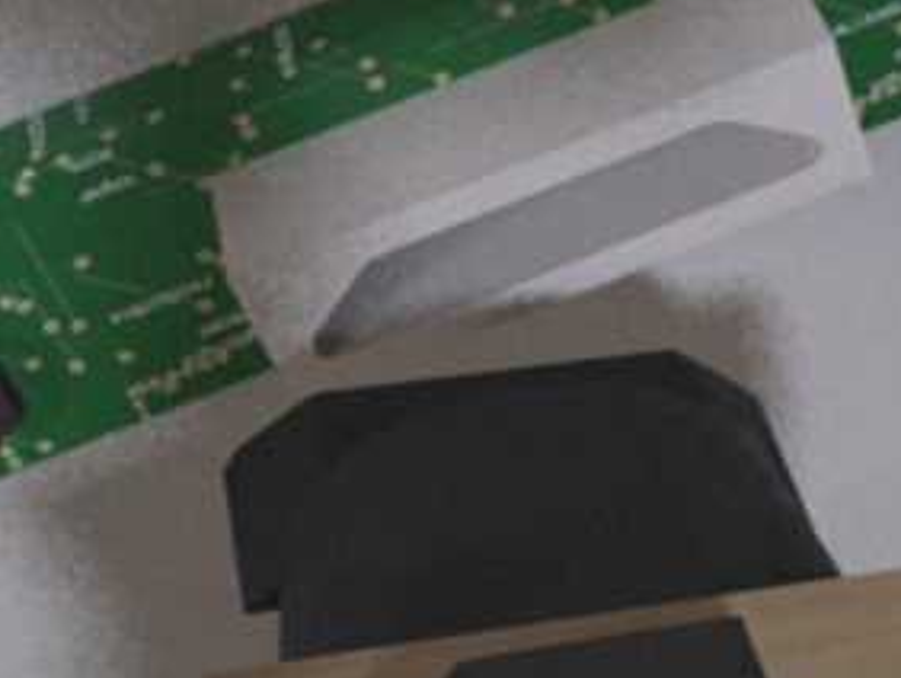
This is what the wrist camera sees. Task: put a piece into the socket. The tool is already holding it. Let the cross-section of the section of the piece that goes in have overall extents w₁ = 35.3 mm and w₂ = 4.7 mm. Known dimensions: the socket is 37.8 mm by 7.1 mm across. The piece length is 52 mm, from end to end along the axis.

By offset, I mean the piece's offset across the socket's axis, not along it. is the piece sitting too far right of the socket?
no
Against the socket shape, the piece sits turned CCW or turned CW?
CW
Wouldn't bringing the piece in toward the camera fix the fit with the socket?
Yes
